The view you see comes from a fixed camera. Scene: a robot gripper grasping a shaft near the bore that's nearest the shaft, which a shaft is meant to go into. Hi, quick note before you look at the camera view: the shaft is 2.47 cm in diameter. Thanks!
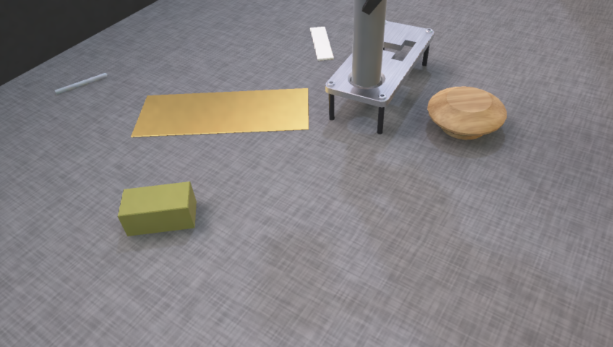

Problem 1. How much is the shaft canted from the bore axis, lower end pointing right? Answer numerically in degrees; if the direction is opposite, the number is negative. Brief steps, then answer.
Lower end at (366, 80)
50 mm back along its center line: (368, 25)
If it were straight, that would be at (368, 26)
The difference has a component of 0.6 px right
At about 1.29 px/mm, that's 0.6 / 1.29 = 0.5 mm
Its top leans asin(0.5 / 50) = 1° that way, so its lower end points left
Final answer: -1

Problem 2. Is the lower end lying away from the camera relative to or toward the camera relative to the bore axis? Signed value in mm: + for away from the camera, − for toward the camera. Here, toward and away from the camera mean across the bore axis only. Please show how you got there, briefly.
Lower end at (366, 80), bore at (366, 78)
Gap along the axis ≈ 7.3 mm
Pushed straight in, it lands at (365, 87)
Its miss has a component of 9.6 px toward the camera
Scale that way ≈ 0.65 px/mm
Offset = 9.6 / 0.65 = 14.8 mm
Final answer: -14.8

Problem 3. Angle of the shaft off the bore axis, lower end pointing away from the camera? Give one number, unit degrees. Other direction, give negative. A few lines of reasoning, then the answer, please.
Lower end at (366, 80)
50 mm back along its center line: (368, 25)
If it were straight, that would be at (368, 26)
The difference has a component of 0.7 px away from the camera
At about 0.62 px/mm, that's 0.7 / 0.62 = 1.1 mm
Its top leans asin(1.1 / 50) = 1° that way, so its lower end points toward the camera
Final answer: -1

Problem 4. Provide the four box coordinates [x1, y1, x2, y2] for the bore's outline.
[349, 69, 383, 87]

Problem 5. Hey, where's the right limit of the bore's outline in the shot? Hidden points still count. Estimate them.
(383, 78)

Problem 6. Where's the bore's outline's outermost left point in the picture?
(349, 78)

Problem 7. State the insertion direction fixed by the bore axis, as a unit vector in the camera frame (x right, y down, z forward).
[0.05, 0.71, 0.70]

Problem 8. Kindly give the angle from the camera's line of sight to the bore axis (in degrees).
57°

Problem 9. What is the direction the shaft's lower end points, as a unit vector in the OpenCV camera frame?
[0.04, 0.73, 0.68]
